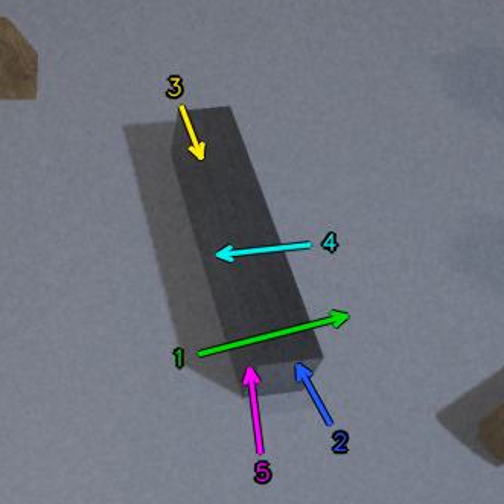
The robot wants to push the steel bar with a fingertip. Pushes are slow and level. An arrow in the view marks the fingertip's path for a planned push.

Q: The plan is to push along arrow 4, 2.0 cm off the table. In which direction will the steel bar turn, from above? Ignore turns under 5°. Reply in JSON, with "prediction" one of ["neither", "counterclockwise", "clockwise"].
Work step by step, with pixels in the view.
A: The push goes from (308, 244) to (218, 254).
In the view, it goes mostly left.
The center of mass is at (235, 240). Projected to the push's height, it's at (238, 233).
The push's line passes below the center of mass.
Pushing left, below the center of mass, turns it clockwise.
Answer: {"prediction": "clockwise"}
